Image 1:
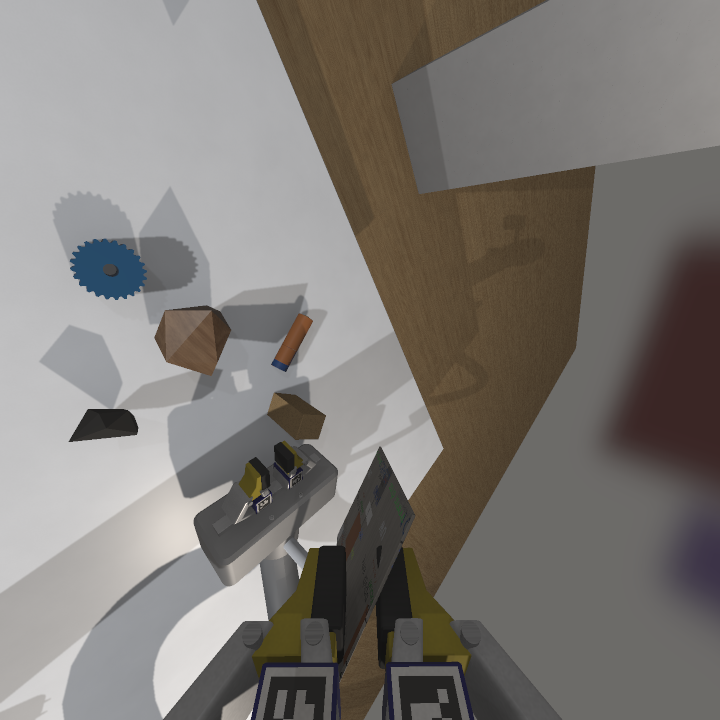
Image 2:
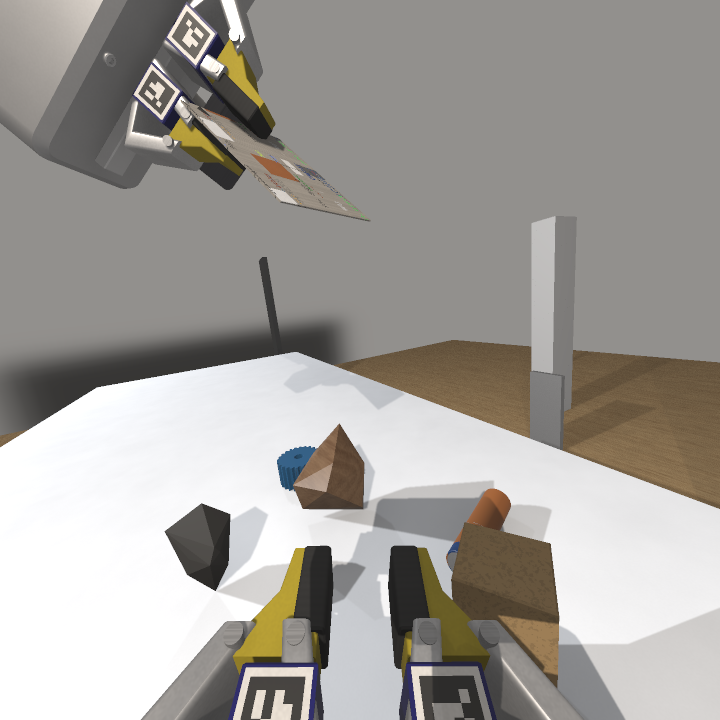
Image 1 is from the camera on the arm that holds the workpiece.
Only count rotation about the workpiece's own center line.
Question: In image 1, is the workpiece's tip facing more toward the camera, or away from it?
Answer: away
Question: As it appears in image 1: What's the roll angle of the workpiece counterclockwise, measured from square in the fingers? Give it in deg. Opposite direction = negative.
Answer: -26
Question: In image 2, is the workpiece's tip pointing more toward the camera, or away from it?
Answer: toward
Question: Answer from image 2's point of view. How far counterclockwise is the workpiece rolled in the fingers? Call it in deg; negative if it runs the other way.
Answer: +26
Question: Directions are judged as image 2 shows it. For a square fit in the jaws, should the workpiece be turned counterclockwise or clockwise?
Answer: clockwise
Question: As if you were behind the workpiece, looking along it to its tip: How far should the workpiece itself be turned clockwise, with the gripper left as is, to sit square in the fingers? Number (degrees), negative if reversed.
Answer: -26
